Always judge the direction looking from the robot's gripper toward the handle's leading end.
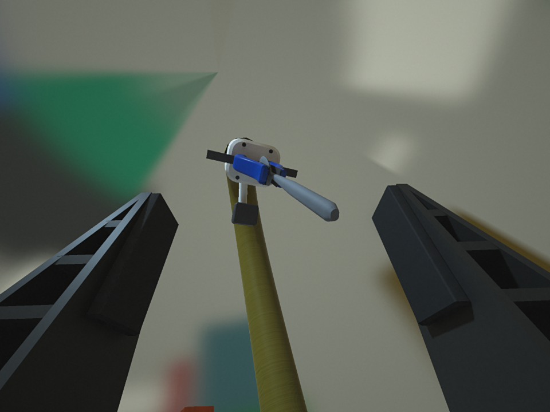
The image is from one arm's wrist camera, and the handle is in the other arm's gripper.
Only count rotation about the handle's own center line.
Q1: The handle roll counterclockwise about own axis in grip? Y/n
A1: no
